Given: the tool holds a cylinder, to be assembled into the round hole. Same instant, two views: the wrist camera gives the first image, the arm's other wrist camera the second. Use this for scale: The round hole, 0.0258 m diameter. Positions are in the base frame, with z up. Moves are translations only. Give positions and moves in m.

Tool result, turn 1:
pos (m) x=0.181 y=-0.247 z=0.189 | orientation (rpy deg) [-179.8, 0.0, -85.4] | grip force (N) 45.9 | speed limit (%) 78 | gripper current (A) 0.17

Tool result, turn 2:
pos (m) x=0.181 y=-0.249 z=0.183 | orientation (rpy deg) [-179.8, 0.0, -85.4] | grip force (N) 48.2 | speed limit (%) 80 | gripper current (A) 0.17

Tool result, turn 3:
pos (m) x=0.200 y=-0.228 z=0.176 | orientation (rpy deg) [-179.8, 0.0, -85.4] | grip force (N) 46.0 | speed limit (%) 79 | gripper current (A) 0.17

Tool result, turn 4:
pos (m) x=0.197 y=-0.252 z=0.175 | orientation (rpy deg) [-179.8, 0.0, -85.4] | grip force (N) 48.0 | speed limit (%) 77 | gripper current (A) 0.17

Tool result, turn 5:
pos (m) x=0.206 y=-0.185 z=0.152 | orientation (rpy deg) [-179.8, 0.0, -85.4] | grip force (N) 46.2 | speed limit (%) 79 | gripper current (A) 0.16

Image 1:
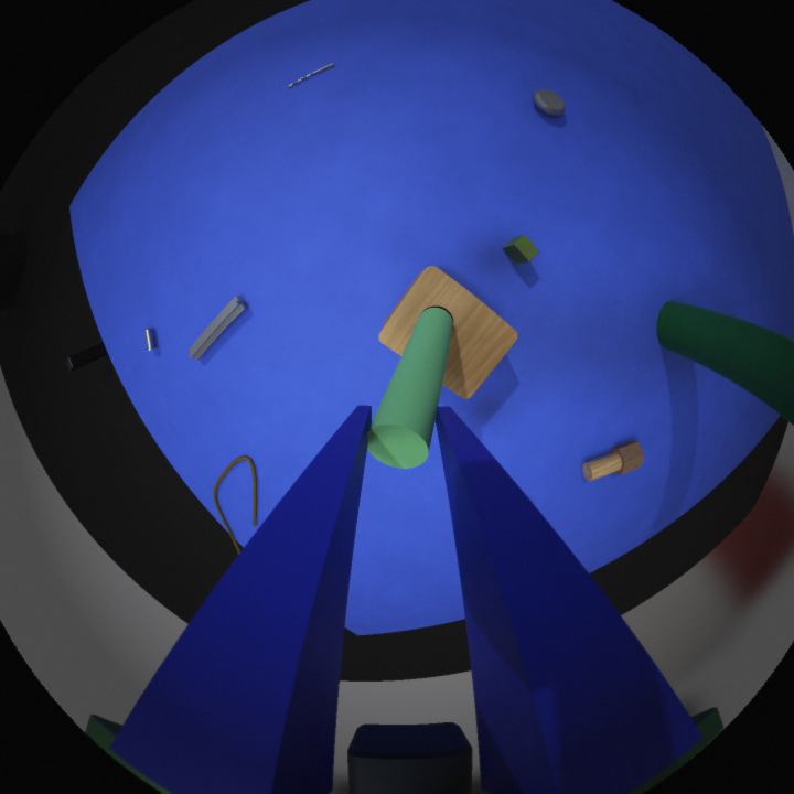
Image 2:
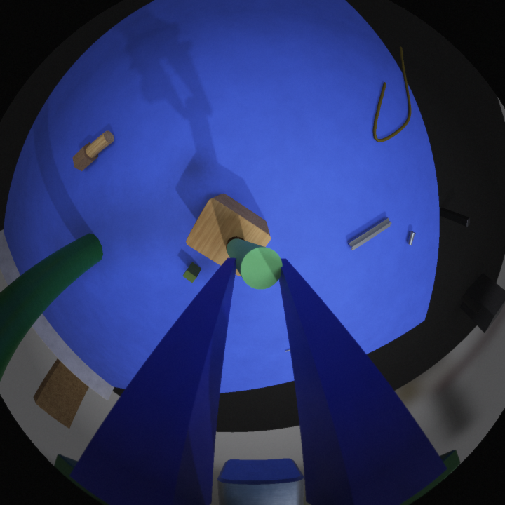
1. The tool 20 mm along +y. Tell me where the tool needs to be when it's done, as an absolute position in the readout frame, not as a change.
x=0.206 y=-0.165 z=0.152
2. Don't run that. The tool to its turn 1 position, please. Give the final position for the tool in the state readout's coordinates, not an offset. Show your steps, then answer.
Now at x=0.206 y=-0.185 z=0.152
Move by x=-0.025 y=-0.062 z=0.037
x: 0.206 - 0.025 = 0.181
y: -0.185 - 0.062 = -0.247
z: 0.152 + 0.037 = 0.189
Answer: x=0.181 y=-0.247 z=0.189
